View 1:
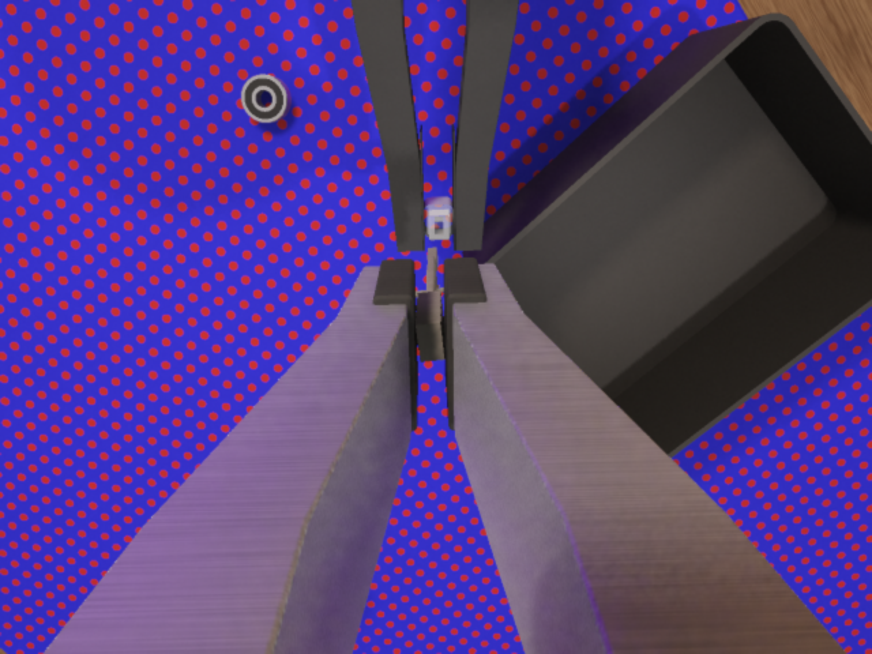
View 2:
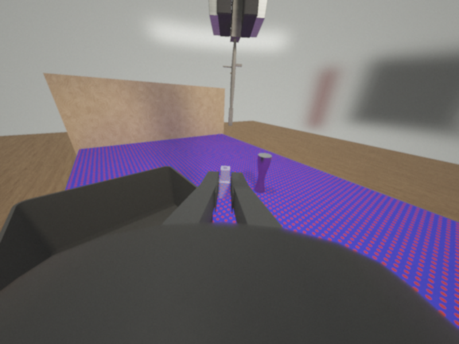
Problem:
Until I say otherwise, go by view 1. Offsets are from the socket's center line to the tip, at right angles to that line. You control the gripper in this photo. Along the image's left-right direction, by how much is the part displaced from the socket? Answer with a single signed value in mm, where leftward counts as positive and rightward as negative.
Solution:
+2.0 mm
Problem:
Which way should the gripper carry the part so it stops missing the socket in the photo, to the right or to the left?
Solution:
It should carry it to the right.
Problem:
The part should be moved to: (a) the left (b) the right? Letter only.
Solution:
b
